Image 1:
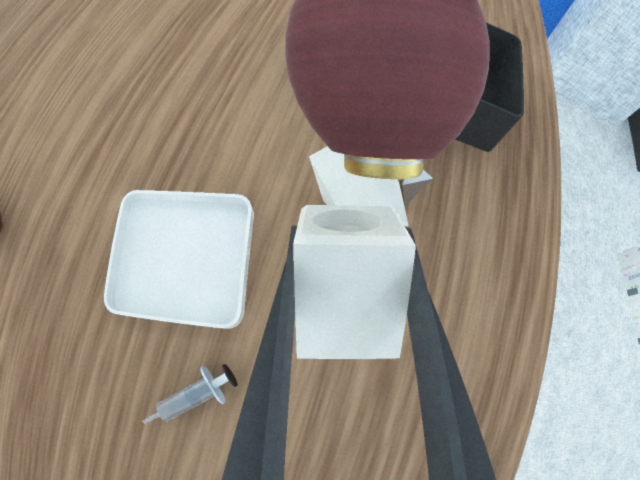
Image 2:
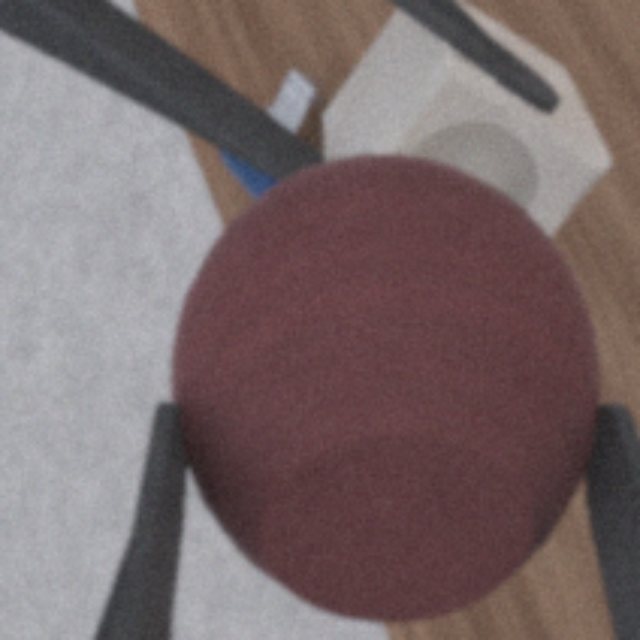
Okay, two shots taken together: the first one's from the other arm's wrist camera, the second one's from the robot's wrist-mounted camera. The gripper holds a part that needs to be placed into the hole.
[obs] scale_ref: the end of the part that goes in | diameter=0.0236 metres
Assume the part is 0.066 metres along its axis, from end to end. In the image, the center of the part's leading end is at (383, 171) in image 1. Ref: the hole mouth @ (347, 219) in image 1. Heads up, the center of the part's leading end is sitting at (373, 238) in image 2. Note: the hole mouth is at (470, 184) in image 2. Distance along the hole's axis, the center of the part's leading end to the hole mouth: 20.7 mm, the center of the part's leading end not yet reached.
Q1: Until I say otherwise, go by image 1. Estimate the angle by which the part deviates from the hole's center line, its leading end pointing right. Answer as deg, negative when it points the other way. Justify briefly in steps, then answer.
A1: Leading end at (383, 171)
30 mm back along its center line: (387, 70)
If it were straight, that would be at (387, 70)
The difference has a component of 0.0 px right
At about 3.49 px/mm, that's 0.0 / 3.49 = 0.0 mm
Its tail end leans asin(0.0 / 30) = 0° that way
Answer: 0
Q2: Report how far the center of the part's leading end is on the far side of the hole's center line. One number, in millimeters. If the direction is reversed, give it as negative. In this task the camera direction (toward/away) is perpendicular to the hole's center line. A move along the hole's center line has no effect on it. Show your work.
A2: Image 1: leading end at (383, 171), hole at (347, 219)
Image 2: leading end at (373, 238), hole at (470, 184)
Let g be the gap along the axis, d the offset away from image 1's camera, and s the offset to the right in image 1
s ≈ 10.9 mm
In image 1 it looks 14.8 mm out along the axis: 0.95 g + 0.32 d - 0.01 s = 14.8
In image 2 it looks -17.4 mm across the axis (right is positive): 0.57 d - 0.82 s = -17.4
Solving: g = 20.7 mm, d = -14.8 mm
Answer: -14.8
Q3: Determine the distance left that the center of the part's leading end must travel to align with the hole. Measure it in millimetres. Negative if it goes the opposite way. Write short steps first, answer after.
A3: Leading end at (383, 171), hole at (347, 219)
Gap along the axis ≈ 20.7 mm
Pushed straight in, it lands at (379, 236)
Its miss has a component of 32.6 px right
Scale that way ≈ 2.98 px/mm
Offset = 32.6 / 2.98 = 10.9 mm
Answer: 10.9
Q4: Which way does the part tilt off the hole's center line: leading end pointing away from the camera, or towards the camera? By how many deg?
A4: 0 degrees
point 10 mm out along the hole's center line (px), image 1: (348, 192)
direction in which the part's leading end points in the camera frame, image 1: [-0.01, 0.93, 0.37]
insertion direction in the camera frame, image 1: [-0.01, 0.93, 0.37]
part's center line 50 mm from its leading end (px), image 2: (390, 444)
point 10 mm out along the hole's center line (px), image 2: (477, 211)
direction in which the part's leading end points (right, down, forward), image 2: [0.02, -0.65, 0.76]
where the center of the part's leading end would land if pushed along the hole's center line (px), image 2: (368, 179)
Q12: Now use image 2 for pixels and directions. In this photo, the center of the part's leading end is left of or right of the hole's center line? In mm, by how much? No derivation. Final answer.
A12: left, 17.9 mm
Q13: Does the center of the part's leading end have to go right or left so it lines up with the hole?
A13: right
